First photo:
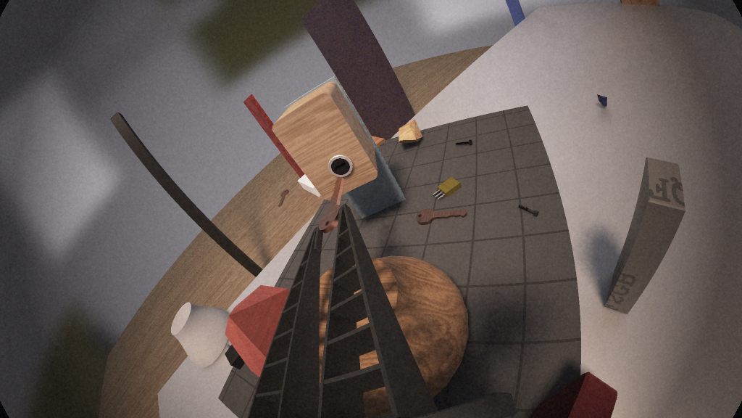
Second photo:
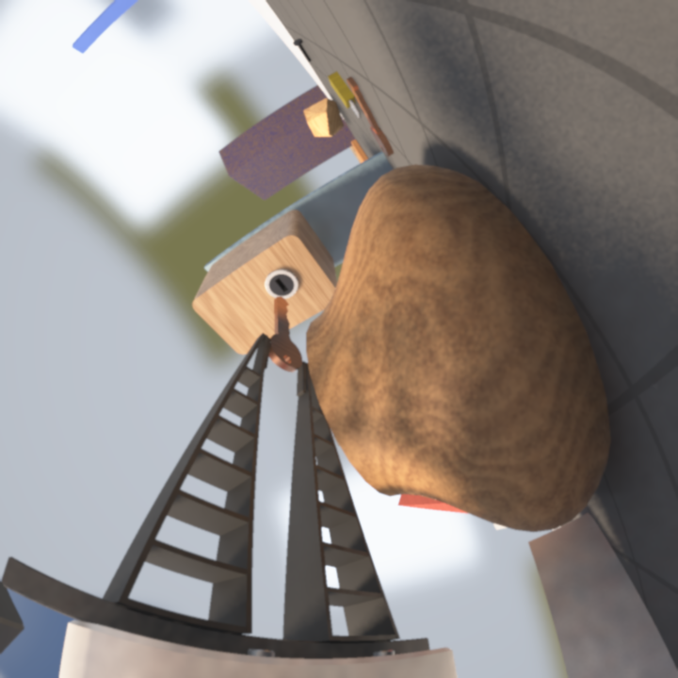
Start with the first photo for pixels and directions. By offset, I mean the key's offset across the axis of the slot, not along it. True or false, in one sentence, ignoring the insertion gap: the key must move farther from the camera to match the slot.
False, it must not move farther from the camera.
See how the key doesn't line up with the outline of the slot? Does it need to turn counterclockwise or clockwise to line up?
clockwise
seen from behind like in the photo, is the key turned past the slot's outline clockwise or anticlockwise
anticlockwise
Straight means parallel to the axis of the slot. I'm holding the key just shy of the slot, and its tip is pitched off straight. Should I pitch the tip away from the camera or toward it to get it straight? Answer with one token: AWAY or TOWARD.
AWAY
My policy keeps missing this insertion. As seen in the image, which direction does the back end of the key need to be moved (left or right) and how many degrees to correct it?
Right, 4 degrees
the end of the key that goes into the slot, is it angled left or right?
right
